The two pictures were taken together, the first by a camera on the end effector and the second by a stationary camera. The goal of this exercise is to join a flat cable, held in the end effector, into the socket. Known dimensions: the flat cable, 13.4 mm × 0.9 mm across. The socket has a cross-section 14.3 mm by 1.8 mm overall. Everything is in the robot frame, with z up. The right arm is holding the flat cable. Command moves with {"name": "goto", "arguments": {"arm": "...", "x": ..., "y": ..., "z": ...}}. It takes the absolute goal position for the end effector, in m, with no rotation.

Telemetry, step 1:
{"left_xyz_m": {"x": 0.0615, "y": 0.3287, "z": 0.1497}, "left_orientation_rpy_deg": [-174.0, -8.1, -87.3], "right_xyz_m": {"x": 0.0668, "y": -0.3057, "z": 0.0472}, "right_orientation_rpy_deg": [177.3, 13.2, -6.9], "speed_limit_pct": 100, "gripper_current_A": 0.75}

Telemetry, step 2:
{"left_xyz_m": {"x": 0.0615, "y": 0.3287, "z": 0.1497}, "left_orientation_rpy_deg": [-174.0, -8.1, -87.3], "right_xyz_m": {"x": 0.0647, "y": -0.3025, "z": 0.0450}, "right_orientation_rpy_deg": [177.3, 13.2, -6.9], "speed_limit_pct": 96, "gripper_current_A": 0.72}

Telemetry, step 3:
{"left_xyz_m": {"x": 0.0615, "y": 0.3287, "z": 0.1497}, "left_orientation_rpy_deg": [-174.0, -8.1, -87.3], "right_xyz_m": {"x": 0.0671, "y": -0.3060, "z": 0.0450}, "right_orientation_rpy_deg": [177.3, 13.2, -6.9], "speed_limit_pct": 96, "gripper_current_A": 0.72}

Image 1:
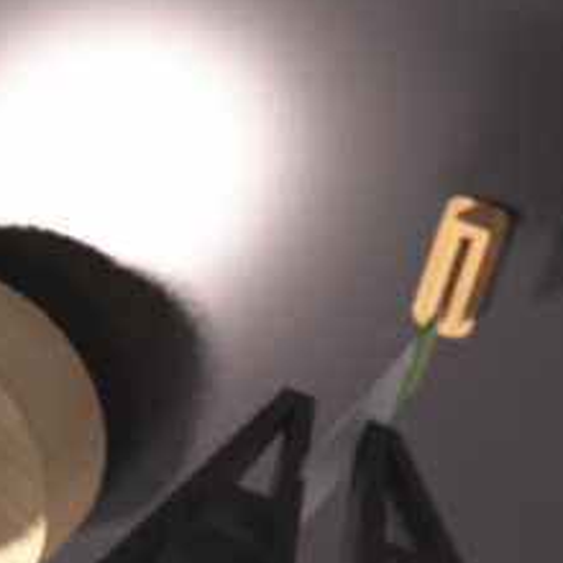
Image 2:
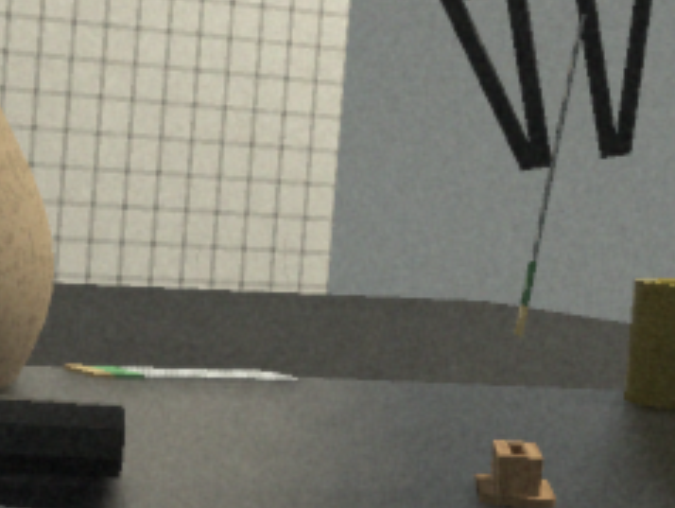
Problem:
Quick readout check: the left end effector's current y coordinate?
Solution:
0.3287 m

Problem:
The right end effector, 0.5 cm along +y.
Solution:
{"name": "goto", "arguments": {"arm": "right", "x": 0.0671, "y": -0.3010, "z": 0.0450}}
